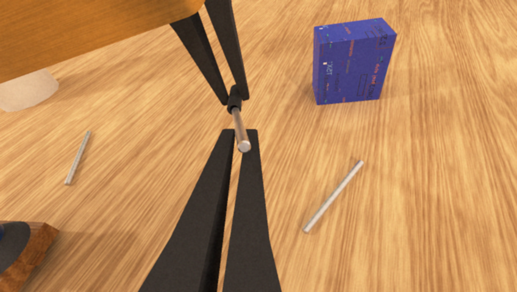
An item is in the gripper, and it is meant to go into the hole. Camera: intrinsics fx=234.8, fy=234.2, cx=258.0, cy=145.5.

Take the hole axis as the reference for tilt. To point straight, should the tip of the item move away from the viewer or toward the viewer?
toward
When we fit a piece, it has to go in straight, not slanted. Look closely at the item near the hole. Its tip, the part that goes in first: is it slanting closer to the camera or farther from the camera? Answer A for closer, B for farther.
B
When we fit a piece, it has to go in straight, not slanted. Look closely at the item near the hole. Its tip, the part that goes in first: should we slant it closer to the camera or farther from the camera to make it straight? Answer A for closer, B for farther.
A
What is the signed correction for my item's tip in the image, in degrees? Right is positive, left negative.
4°
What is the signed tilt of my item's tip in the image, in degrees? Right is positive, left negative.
-4°
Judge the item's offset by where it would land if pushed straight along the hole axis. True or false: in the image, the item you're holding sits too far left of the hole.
False
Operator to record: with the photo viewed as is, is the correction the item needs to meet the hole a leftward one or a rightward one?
Leftward
